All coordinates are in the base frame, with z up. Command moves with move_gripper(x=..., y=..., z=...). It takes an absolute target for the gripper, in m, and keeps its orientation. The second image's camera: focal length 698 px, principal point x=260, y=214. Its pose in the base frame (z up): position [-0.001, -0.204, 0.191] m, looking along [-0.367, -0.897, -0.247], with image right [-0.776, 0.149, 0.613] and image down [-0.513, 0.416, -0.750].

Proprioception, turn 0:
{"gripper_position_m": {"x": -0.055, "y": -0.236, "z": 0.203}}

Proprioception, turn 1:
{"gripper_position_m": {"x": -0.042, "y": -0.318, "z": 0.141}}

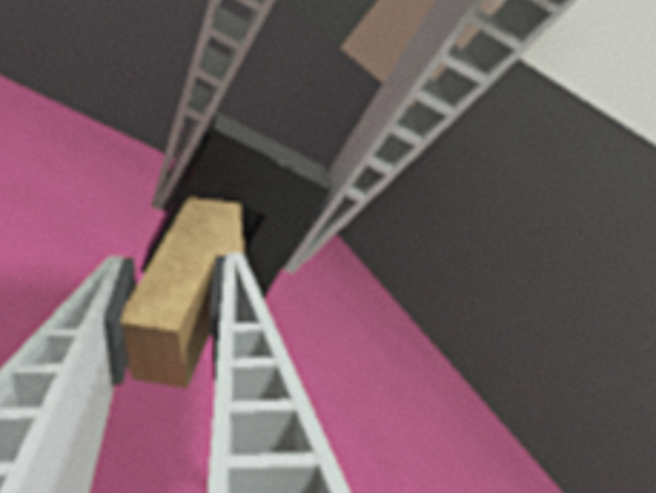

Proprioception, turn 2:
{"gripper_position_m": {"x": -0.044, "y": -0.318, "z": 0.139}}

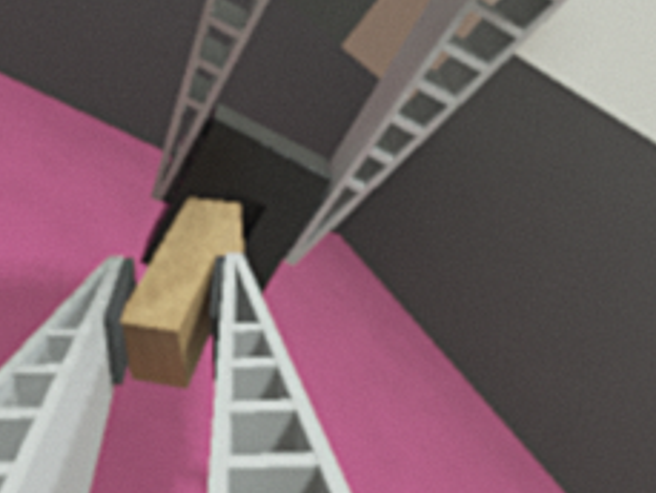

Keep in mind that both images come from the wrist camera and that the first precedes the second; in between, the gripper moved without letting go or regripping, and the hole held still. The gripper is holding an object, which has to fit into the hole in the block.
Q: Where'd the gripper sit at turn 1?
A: {"x": -0.042, "y": -0.318, "z": 0.141}

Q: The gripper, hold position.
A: move_gripper(x=-0.044, y=-0.318, z=0.139)
